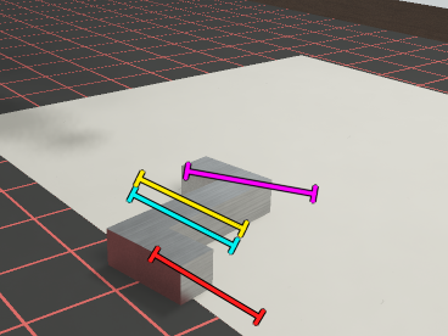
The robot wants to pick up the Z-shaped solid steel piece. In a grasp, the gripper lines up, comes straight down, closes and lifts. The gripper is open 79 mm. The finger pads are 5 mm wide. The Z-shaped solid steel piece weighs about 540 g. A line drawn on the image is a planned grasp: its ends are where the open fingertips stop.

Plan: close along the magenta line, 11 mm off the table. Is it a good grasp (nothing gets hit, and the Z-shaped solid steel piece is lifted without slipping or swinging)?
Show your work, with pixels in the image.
Open fingertips: (187, 171) and (314, 193)
Way in: clear.
The fingers overlap it by 9 mm from their tips.
They meet a corner or a slope.
That's too steep for friction to hold.
Answer: No.
